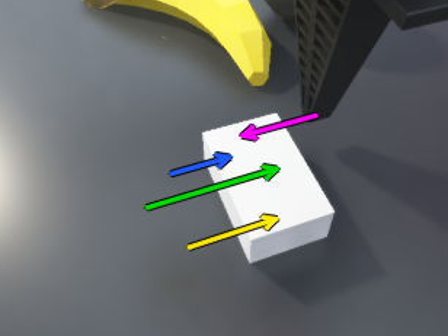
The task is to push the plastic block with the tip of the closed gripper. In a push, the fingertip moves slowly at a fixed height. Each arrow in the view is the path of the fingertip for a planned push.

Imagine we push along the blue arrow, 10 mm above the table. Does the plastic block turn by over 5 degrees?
Yes
